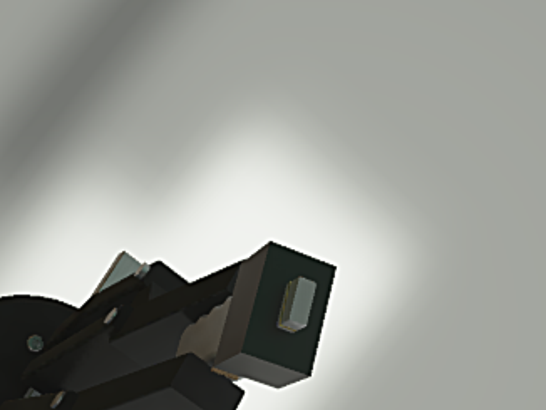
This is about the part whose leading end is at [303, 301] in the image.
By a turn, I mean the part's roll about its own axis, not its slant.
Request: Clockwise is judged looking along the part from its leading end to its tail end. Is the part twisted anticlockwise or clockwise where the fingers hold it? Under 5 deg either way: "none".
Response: anticlockwise
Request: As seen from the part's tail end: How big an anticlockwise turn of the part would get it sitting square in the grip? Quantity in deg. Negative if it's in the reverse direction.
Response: 15
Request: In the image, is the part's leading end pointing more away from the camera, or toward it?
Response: toward
